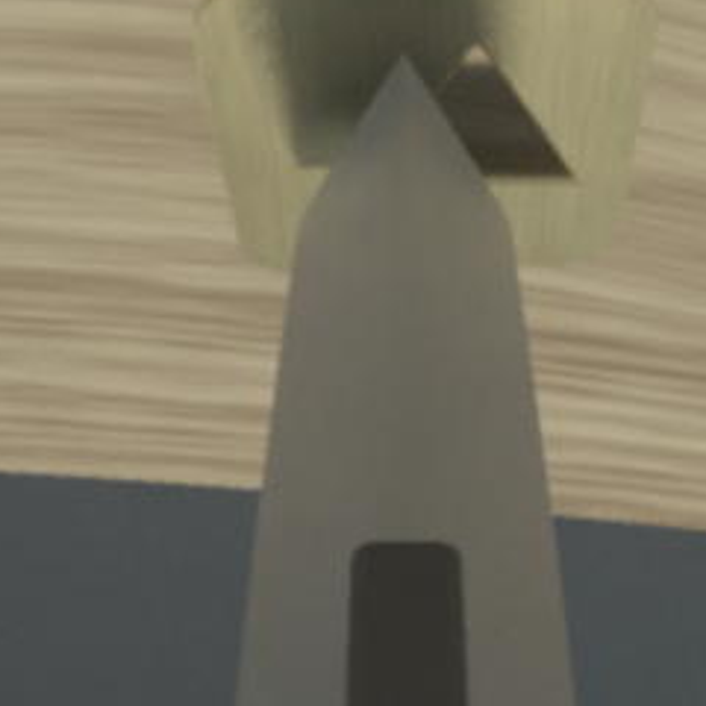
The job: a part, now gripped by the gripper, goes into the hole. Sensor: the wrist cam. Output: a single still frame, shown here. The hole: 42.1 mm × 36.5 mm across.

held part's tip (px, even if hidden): (403, 164)
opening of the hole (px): (475, 140)
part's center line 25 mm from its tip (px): (404, 230)
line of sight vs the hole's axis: 43 degrees
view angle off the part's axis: 27 degrees
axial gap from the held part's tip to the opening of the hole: 10 mm
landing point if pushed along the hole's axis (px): (402, 130)
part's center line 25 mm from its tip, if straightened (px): (407, 262)
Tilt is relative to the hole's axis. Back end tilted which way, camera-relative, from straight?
Toward the camera.
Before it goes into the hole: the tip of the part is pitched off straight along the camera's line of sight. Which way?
Away from the lens
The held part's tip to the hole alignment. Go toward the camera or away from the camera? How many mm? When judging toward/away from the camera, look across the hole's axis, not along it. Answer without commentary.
4 mm away
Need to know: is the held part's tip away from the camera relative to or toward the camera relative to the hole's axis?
toward
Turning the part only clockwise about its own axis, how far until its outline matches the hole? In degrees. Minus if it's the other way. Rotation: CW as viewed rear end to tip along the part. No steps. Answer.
-2
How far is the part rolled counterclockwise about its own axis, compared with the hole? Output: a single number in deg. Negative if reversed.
-2
